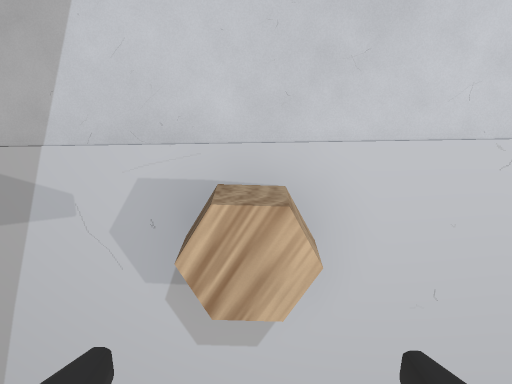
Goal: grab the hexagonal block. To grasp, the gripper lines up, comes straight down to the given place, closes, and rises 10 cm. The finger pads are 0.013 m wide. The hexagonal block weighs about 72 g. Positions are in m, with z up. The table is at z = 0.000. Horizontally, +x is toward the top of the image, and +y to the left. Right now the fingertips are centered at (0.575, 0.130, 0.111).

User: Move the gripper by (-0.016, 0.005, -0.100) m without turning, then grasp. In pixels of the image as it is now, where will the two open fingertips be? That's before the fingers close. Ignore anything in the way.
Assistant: (170, 255) and (327, 257)

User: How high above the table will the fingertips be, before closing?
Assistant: 0.011 m

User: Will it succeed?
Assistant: Yes

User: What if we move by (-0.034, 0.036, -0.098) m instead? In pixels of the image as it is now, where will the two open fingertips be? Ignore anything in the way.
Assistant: (116, 285) and (271, 287)

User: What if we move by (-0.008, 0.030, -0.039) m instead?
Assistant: (74, 307) and (290, 310)

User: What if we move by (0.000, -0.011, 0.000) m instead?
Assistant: (149, 362) and (437, 366)

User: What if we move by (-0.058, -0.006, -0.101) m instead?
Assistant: (193, 318) and (341, 320)
